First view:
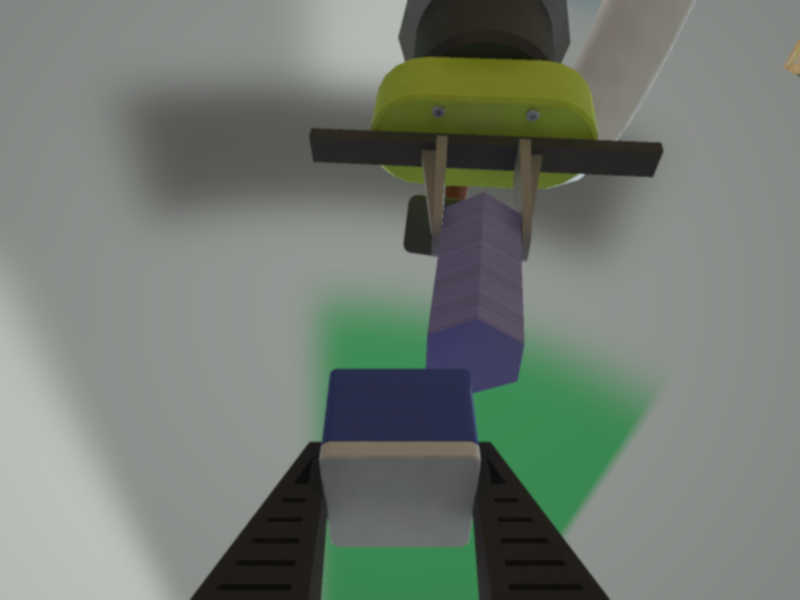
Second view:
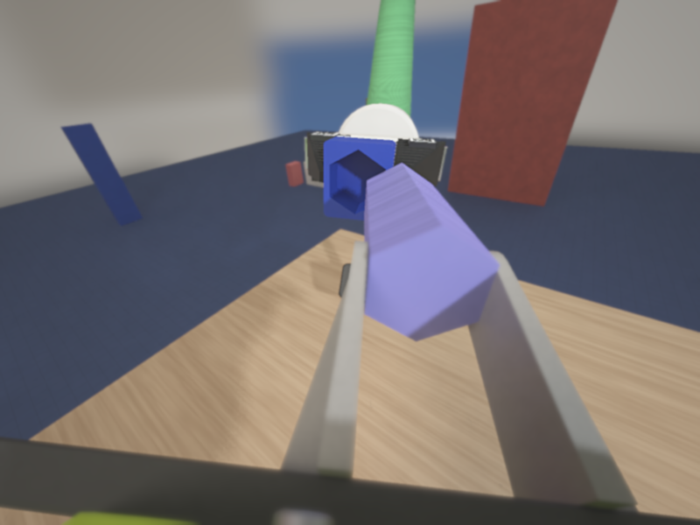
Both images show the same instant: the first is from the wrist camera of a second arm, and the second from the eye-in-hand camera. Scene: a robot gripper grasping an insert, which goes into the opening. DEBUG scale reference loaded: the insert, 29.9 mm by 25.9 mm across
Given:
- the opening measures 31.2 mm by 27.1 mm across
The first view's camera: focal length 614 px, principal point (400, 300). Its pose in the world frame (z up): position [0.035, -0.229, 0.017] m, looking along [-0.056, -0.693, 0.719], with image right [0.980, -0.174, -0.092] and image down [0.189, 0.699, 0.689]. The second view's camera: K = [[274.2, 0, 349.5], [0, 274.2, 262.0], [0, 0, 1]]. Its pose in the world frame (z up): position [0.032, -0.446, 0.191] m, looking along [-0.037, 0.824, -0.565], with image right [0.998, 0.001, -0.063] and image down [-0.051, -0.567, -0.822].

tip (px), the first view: (473, 358)
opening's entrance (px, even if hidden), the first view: (399, 419)
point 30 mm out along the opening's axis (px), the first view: (399, 334)
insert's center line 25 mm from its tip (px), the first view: (476, 299)
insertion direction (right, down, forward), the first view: [0.00, 0.66, -0.76]
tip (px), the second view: (396, 200)
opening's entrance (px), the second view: (356, 183)
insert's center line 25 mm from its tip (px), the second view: (404, 223)
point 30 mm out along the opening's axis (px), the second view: (344, 202)
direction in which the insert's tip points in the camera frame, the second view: [0.04, -0.50, 0.87]
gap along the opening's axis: 20.4 mm
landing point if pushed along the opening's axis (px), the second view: (397, 187)
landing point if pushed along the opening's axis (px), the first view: (480, 418)
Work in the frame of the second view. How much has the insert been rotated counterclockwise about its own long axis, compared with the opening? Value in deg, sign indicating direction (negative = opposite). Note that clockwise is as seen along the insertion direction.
0
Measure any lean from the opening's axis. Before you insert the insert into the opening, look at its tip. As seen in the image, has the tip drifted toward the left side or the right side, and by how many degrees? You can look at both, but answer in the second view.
The left side, 7 degrees
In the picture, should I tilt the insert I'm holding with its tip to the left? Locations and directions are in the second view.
No
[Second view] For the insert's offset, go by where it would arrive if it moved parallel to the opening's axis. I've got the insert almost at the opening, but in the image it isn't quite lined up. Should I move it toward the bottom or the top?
top
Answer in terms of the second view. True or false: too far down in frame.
True
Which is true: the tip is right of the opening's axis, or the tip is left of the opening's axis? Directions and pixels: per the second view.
right
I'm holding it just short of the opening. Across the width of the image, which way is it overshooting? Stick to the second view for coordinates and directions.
To the right.
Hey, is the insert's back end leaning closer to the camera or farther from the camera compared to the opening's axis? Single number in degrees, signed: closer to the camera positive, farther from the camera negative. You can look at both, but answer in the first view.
-1
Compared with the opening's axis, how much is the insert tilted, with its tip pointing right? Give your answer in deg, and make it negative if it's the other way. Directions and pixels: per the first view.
-7
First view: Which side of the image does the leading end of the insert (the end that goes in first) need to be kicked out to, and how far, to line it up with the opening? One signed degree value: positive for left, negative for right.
-7°
